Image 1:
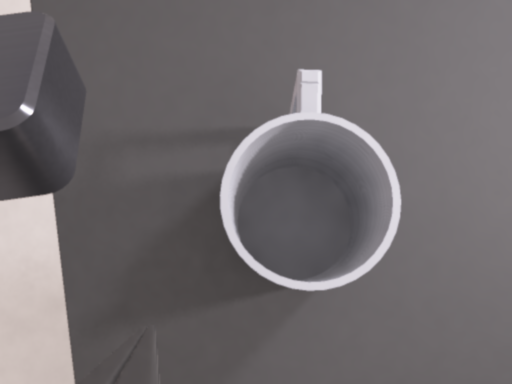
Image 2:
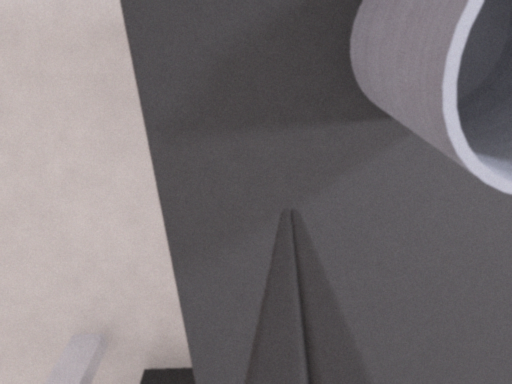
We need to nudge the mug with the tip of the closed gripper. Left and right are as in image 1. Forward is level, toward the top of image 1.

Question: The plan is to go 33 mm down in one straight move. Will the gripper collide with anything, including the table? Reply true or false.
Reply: false
